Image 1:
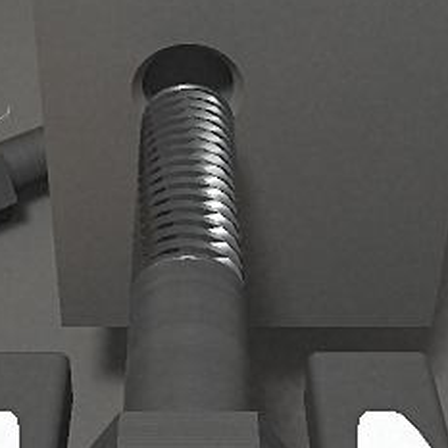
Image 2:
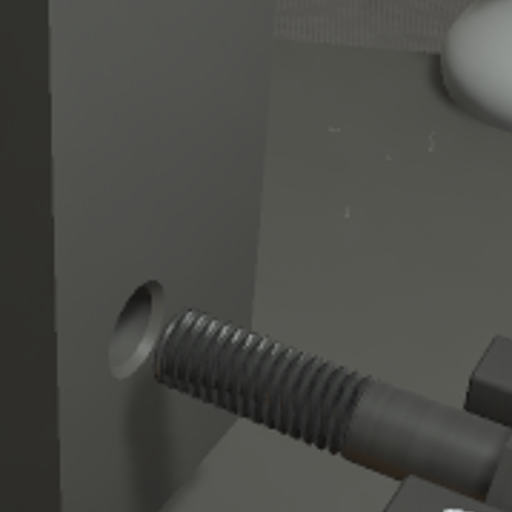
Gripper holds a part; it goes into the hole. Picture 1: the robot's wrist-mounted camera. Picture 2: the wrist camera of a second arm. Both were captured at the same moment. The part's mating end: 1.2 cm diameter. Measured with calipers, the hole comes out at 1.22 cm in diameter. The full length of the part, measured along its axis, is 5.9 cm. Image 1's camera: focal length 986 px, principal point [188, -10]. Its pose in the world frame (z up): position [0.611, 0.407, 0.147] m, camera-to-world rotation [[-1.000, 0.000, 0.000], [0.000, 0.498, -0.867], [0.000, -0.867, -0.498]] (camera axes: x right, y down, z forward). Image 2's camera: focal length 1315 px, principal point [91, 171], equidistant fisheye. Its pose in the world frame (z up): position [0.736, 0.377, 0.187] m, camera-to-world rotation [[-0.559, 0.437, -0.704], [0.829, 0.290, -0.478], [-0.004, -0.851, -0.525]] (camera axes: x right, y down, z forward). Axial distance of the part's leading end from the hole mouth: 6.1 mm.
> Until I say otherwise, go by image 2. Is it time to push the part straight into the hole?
Yes. It's lined up and straight, so push it straight in.
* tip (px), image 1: [187, 119]
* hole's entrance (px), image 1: [188, 91]
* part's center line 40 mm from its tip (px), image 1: [188, 386]
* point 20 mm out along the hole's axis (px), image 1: [188, 194]
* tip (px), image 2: [173, 344]
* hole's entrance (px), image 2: [137, 329]
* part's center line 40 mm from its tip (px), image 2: [436, 448]
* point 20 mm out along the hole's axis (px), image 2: [261, 379]
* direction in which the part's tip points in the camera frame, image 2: [-0.83, -0.29, 0.48]
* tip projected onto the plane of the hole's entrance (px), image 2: [137, 329]
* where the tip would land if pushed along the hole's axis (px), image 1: [187, 91]
